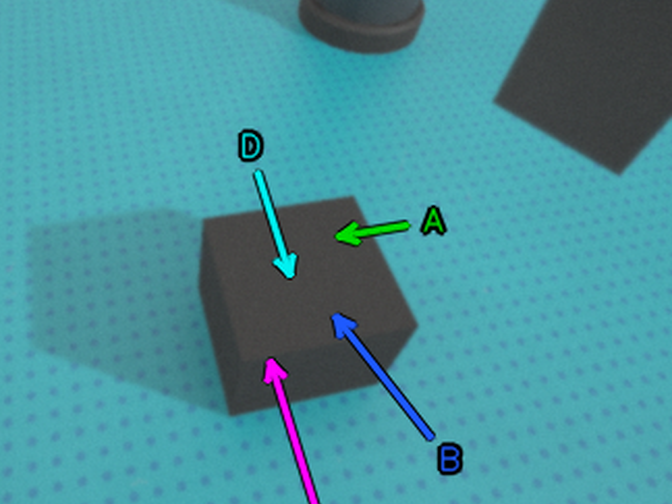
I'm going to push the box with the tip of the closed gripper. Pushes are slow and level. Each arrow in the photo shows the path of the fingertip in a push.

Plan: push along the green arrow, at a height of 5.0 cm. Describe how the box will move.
It slides, and turns counterclockwise by about 20° (seen from above).
